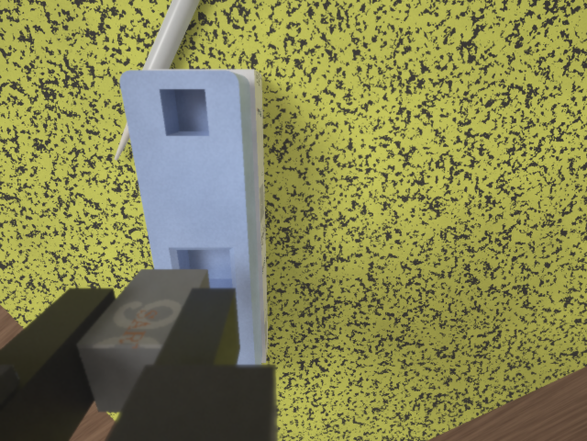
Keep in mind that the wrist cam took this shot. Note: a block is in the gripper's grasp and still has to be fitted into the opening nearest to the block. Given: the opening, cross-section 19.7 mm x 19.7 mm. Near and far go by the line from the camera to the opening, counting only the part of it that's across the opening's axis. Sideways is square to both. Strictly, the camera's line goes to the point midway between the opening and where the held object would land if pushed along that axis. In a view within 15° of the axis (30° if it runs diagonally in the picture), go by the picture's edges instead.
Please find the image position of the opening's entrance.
(204, 275)
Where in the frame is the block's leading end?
(179, 296)
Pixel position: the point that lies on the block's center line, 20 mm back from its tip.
(152, 344)
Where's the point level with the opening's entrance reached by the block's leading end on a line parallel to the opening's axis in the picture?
(201, 256)
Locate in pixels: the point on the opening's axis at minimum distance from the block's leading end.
(183, 319)
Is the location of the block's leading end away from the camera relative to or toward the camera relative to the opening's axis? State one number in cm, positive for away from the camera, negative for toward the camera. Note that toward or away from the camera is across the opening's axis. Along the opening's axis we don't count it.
-0.7
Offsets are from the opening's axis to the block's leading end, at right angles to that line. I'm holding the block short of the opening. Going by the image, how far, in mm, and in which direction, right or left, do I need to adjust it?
4 mm, right
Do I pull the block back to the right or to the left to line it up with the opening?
right
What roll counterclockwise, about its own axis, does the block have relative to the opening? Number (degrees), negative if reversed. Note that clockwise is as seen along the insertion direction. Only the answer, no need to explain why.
0
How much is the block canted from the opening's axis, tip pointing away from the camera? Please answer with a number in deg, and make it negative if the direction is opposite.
0
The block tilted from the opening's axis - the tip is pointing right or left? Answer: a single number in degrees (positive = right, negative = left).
0
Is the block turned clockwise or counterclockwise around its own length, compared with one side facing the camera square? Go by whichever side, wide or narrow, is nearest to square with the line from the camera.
Counterclockwise
